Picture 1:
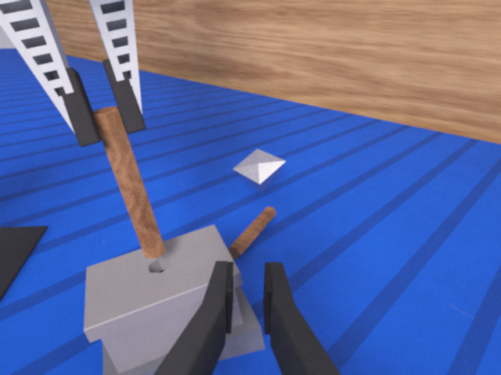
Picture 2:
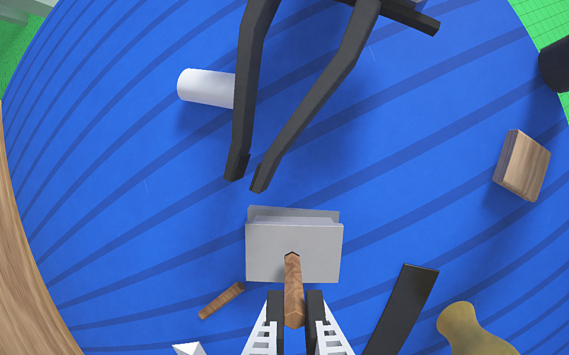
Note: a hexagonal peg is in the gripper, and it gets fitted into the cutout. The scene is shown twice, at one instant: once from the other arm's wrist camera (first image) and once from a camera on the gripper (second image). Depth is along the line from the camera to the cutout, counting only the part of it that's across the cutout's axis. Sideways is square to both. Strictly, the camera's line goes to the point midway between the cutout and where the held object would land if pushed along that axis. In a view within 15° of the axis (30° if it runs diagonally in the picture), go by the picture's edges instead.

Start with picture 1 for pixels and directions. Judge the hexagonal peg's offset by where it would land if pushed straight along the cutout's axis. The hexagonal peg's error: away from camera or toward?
Toward the camera.

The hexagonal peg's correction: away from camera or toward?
Away from the camera.

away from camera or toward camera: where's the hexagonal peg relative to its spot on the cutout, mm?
toward camera, 3.5 mm
